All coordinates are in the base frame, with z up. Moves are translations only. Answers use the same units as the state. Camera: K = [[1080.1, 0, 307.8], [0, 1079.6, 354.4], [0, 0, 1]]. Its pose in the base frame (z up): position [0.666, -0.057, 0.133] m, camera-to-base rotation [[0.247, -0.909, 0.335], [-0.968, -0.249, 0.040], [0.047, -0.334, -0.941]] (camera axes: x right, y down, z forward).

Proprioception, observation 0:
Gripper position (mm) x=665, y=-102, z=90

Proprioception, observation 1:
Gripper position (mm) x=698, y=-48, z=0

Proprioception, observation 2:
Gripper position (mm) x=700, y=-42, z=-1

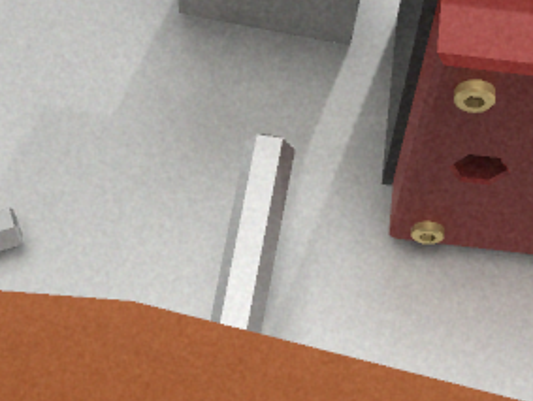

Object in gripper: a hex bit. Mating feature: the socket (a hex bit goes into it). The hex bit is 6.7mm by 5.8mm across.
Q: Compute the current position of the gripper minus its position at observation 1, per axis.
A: x=2, y=6, z=-1
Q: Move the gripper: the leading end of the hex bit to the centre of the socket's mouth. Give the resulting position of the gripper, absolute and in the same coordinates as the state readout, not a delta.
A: x=705, y=-70, z=-3
